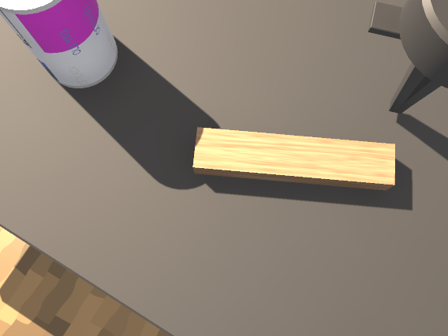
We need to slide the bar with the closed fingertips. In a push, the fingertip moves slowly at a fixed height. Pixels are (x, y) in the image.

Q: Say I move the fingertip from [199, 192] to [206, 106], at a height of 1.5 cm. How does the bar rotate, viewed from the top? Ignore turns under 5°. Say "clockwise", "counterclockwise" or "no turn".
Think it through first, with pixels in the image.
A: In the image, it goes mostly up.
The center of mass is at [292, 159].
The push's line passes left of the center of mass.
Pushing up, left of the center of mass, turns it clockwise.
Answer: clockwise
